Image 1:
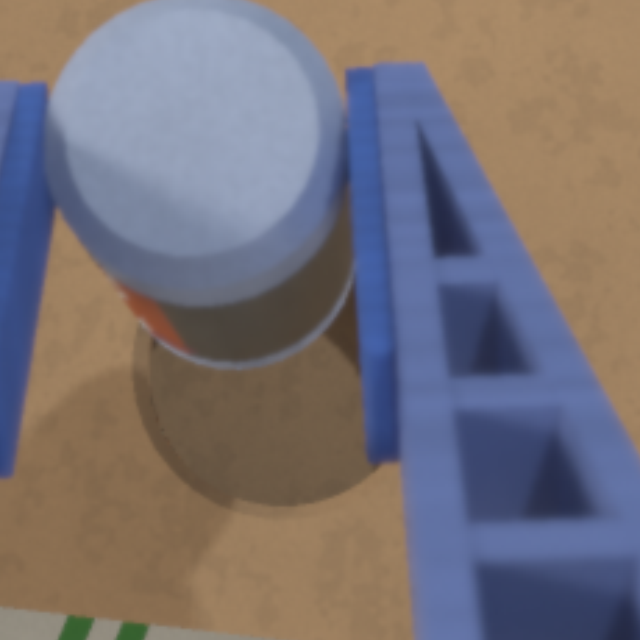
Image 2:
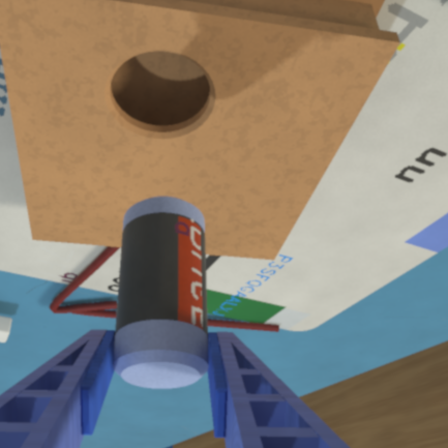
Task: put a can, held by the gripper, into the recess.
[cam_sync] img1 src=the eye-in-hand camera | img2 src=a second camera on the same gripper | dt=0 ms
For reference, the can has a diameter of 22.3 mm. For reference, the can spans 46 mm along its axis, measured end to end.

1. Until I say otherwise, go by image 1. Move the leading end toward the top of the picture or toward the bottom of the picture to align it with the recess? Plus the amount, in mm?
4.4 mm down
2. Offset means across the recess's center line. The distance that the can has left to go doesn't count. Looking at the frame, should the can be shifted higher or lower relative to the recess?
Lower
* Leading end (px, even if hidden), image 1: (238, 252)
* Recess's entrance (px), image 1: (283, 362)
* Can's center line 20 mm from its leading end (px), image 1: (220, 207)
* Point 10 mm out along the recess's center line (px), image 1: (278, 350)
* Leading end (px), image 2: (164, 217)
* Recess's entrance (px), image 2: (160, 98)
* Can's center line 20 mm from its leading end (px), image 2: (162, 279)
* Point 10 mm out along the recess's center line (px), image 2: (159, 121)
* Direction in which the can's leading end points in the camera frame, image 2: [0.00, -0.86, 0.51]
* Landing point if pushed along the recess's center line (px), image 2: (166, 109)
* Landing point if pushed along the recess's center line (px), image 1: (265, 324)
